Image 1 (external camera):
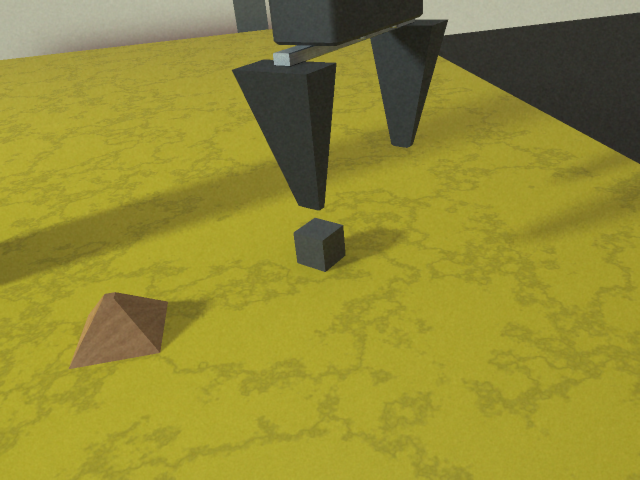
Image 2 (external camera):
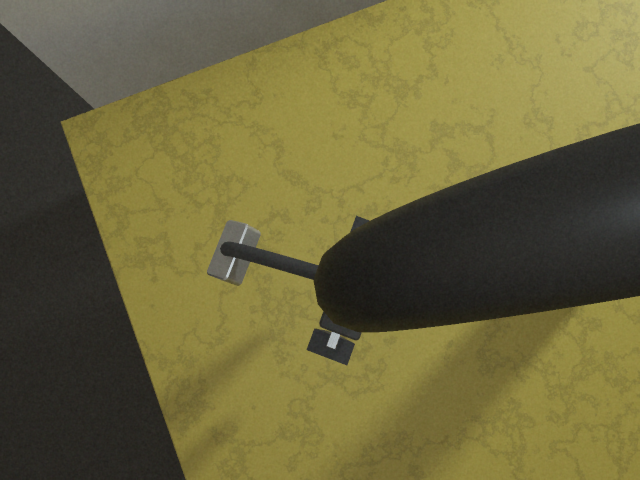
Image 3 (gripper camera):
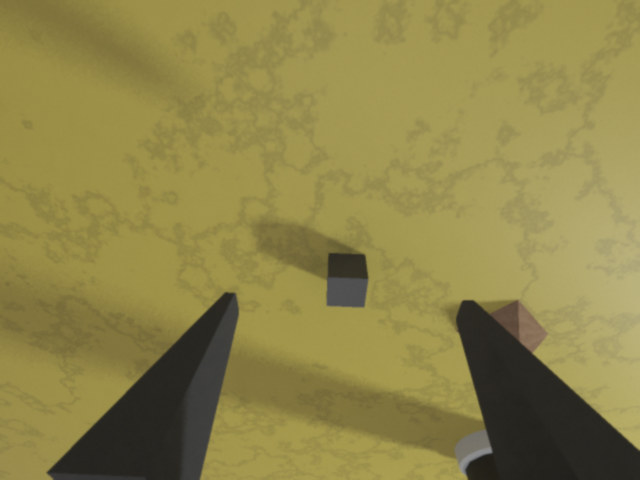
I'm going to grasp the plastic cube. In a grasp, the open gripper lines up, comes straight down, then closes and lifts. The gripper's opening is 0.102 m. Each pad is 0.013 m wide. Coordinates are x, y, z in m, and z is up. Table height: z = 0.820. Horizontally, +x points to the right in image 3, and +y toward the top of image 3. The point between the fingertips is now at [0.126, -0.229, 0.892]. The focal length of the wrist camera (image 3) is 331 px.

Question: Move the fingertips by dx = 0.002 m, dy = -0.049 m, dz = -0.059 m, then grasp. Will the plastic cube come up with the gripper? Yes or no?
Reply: Yes

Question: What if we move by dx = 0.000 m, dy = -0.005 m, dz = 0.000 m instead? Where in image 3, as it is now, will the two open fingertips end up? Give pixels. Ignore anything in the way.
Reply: [239, 309] and [456, 317]

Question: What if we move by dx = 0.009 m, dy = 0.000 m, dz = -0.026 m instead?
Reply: [266, 267] and [461, 273]

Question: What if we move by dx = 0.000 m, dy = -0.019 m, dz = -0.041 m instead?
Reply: [258, 274] and [429, 279]

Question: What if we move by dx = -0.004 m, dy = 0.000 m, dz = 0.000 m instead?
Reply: [229, 301] and [450, 309]

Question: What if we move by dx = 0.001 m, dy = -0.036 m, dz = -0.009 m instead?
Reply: [252, 336] and [438, 343]

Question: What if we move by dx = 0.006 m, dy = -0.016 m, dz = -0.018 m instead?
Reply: [261, 300] and [453, 306]
